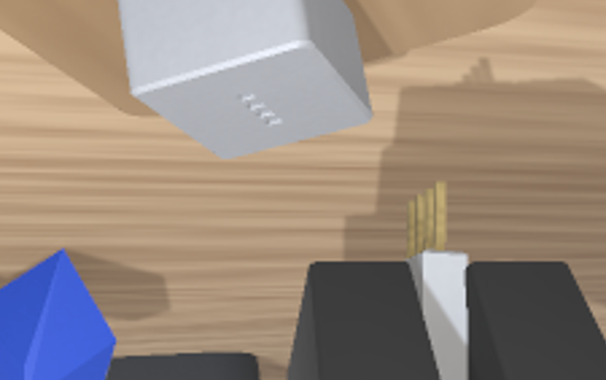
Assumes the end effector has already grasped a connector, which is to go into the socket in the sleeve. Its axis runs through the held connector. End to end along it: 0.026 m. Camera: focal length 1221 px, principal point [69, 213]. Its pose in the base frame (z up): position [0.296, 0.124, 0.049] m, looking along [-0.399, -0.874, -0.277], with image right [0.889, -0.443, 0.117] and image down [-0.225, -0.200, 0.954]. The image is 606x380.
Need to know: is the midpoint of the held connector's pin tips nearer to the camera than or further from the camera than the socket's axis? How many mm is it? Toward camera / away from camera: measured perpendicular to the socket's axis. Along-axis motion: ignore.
4 mm further

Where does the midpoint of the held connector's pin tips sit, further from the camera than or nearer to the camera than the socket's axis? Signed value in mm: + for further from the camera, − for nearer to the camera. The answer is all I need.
+4
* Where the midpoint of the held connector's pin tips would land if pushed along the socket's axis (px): [405, 97]

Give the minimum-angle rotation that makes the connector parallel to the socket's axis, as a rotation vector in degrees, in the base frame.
[0, 12, 0]

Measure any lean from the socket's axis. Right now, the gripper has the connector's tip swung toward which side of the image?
Right

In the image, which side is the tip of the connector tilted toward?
Right

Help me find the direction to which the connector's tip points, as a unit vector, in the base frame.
[0.21, 0.00, -0.98]
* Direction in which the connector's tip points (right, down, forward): [0.07, -0.98, 0.19]
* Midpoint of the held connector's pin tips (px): [425, 192]

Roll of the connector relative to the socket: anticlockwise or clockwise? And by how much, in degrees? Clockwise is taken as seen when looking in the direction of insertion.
27 degrees clockwise

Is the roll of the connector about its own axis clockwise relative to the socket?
Yes
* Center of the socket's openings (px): [259, 109]

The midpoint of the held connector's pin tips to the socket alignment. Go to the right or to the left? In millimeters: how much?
12 mm left

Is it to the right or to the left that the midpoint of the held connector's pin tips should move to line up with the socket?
Left

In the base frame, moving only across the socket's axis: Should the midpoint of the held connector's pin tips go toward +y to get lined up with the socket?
Yes
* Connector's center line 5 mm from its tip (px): [424, 250]
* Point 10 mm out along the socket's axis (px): [279, 221]
